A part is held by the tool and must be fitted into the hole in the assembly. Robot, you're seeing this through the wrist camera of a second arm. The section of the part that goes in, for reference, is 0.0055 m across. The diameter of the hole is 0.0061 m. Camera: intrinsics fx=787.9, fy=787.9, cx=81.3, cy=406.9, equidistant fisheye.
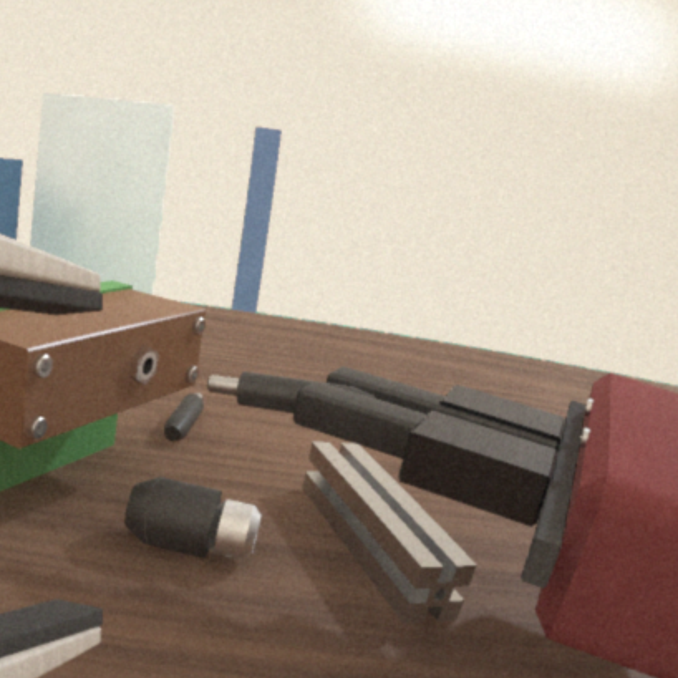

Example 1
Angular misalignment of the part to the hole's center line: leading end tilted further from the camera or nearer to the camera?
nearer
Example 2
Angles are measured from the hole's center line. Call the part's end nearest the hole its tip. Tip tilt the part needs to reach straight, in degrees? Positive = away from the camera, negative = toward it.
+7°
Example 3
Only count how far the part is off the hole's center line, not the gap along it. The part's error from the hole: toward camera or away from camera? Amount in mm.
Away from camera, 2.0 mm.
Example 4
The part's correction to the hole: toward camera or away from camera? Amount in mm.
Toward camera, 2.0 mm.
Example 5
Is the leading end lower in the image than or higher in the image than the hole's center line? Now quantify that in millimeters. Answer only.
0.8 mm higher
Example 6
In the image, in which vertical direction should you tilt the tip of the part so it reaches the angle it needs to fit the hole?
Up
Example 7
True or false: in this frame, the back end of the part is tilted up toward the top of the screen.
True
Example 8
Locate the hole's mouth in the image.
(147,366)
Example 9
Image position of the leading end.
(208,383)
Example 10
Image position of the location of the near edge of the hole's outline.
(143,364)
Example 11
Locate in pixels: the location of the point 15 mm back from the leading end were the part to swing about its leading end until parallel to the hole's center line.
(250,397)
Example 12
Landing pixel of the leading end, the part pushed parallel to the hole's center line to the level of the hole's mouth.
(151,364)
